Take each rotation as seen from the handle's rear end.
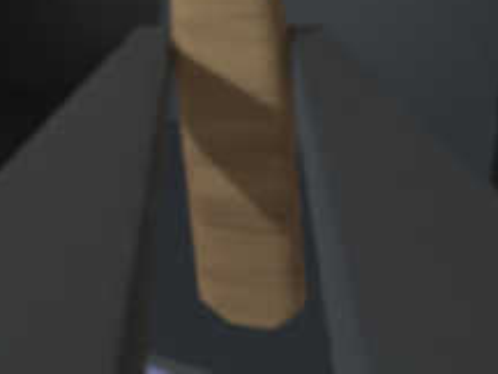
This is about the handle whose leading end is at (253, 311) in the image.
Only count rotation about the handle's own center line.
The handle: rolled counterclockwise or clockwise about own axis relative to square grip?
Clockwise
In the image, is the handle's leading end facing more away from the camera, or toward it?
Away
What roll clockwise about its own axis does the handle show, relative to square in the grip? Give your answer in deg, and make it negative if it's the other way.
11
